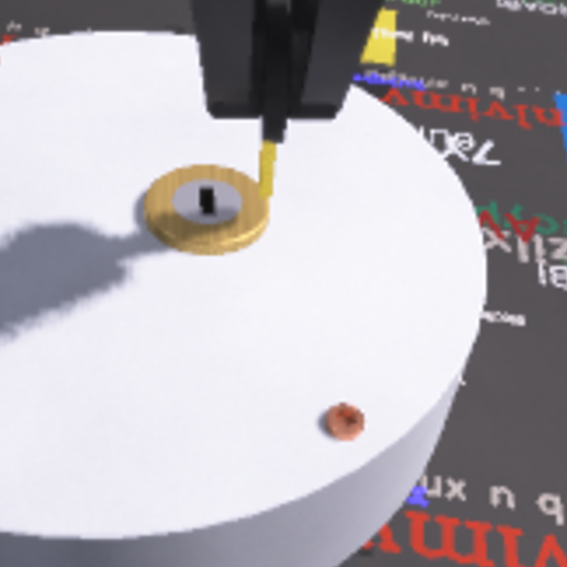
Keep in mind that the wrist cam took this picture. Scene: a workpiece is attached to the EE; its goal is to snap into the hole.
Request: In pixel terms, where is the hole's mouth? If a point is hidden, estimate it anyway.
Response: (207, 201)
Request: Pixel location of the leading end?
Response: (264, 184)
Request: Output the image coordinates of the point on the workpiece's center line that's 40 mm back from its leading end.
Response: (274, 64)
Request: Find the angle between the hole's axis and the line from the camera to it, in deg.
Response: 51 degrees
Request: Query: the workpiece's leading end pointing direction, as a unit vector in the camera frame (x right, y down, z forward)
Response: [-0.03, 0.41, 0.91]
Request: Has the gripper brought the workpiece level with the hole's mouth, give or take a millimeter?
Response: No
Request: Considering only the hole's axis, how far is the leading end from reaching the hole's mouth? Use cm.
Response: 0.79 cm
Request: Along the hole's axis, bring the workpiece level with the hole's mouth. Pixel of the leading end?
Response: (261, 214)
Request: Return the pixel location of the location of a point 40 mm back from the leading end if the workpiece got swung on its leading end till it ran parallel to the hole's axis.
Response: (282, 0)
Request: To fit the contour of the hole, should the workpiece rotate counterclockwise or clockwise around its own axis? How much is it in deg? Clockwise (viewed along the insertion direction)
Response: Unclear from this view: probably between 14 degrees clockwise and 17 degrees counterclockwise. I'd look again from closer, or from another side.
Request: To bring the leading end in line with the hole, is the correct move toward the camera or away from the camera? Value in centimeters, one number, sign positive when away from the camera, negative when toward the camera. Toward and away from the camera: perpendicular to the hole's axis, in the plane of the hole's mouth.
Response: 0.32
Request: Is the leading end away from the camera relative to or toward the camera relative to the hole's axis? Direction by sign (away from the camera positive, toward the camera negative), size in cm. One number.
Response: -0.32
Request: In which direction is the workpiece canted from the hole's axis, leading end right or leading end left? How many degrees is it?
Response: Right, 1 degree
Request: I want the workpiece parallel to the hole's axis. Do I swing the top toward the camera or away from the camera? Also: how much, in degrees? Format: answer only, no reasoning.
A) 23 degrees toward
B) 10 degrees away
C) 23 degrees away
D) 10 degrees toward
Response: C
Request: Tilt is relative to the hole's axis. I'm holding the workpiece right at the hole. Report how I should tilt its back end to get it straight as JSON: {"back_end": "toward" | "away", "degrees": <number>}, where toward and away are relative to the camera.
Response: {"back_end": "away", "degrees": 23}
